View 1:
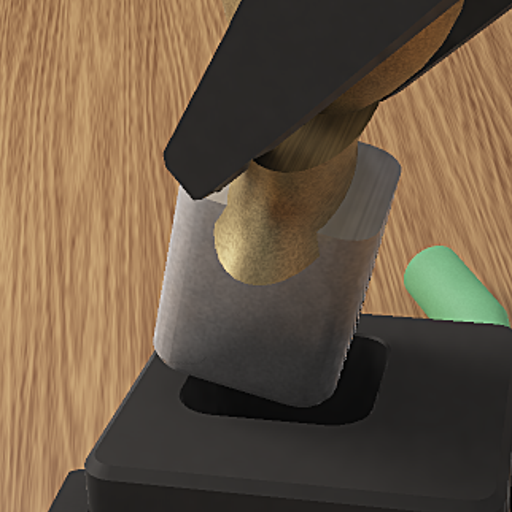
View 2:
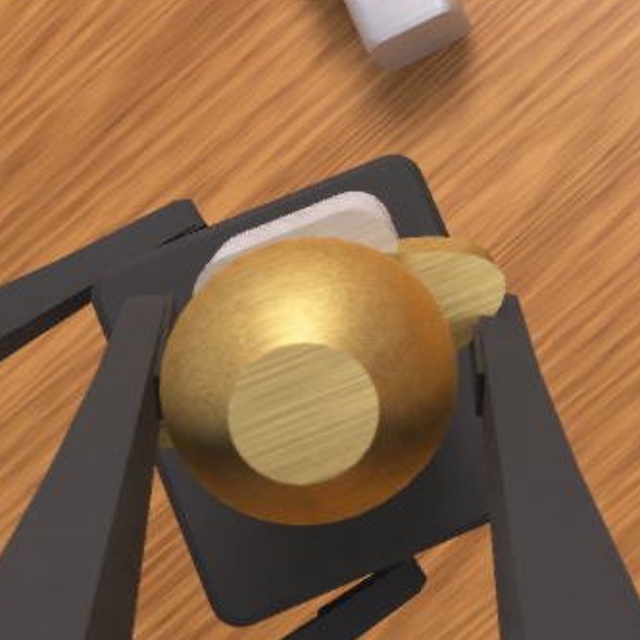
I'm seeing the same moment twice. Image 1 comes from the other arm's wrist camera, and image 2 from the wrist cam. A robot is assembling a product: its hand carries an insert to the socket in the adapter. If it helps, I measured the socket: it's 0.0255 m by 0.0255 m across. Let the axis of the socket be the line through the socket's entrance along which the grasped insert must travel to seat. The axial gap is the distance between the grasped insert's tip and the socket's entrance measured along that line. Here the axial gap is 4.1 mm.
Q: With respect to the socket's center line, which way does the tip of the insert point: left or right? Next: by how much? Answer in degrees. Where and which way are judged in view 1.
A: 12° left
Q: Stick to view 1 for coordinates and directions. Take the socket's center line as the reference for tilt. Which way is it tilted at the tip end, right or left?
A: left
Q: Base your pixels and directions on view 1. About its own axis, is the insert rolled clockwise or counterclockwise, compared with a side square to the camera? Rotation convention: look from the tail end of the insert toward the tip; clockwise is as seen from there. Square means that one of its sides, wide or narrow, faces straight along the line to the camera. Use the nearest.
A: Clockwise
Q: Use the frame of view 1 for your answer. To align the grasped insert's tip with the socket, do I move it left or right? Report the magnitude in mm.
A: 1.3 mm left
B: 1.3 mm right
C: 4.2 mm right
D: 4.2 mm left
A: C
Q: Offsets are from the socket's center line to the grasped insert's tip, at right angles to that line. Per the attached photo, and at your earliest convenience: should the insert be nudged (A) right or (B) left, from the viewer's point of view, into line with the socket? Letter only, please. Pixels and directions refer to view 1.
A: A
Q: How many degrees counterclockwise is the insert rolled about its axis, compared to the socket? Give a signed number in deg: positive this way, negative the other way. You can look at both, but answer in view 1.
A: -1
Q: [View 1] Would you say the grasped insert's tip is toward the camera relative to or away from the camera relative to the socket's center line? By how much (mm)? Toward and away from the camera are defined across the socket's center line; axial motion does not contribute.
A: 2.1 mm away
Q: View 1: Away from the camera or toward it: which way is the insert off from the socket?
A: away
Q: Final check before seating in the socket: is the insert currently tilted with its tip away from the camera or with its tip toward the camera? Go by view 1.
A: It is tilted with its tip 10° away from the camera.
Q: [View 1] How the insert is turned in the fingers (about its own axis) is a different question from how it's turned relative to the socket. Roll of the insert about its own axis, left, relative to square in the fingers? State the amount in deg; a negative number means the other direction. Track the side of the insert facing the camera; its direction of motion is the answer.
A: -21
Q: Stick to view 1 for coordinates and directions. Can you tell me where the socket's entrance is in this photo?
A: [288, 371]
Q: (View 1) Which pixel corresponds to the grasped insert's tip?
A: [257, 338]
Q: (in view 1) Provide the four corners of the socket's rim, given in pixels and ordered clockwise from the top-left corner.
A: [221, 322], [393, 336], [366, 427], [172, 409]
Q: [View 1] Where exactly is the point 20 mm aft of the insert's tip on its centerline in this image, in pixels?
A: [285, 216]
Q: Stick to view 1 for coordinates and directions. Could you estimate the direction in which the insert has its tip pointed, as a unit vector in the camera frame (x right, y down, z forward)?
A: [-0.22, 0.76, 0.61]
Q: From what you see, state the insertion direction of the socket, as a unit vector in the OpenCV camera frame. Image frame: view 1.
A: [0.00, 0.87, 0.49]
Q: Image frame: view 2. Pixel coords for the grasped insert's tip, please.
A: [323, 299]
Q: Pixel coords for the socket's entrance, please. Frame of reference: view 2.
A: [329, 336]
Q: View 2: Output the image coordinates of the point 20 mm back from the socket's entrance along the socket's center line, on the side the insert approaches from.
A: [328, 320]
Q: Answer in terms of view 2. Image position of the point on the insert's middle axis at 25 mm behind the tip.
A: [318, 330]
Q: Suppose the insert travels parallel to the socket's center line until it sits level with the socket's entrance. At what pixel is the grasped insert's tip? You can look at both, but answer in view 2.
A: [324, 302]
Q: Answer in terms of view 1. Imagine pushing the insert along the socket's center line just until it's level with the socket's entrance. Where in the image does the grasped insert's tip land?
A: [258, 364]
